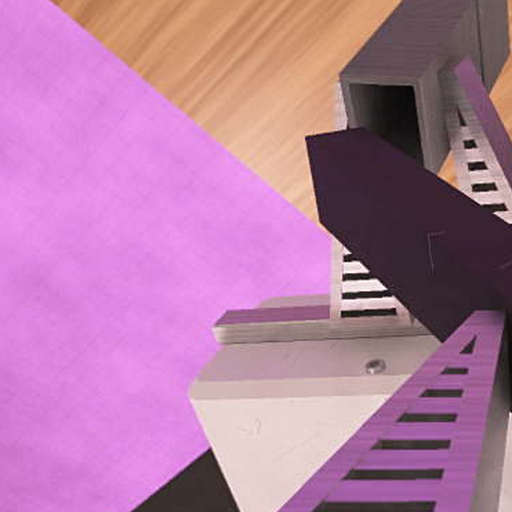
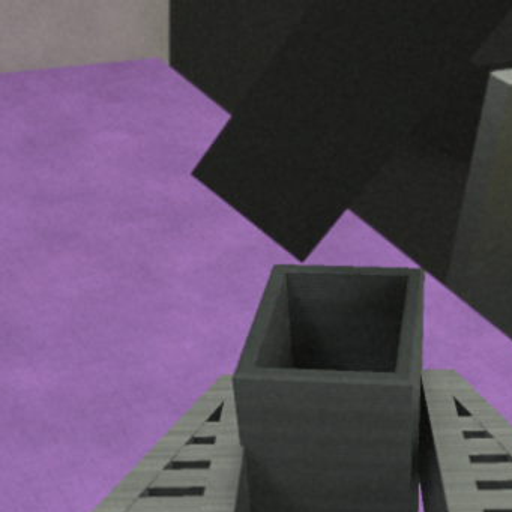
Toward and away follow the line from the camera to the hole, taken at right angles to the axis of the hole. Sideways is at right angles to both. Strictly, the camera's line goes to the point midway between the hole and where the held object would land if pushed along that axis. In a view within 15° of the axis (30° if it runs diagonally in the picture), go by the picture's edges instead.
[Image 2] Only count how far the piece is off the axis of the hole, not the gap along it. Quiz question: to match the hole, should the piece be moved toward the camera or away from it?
Away from it
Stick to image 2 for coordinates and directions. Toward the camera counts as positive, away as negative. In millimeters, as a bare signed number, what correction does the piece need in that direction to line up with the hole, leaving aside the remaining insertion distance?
-1.9
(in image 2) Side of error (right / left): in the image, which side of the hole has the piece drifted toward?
Left
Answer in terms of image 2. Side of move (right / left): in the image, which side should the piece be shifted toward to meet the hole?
Right
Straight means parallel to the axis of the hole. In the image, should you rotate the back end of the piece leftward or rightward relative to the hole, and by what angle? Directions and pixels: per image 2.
Leftward, 40°
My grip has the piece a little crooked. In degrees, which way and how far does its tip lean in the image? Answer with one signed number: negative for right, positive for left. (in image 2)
40°
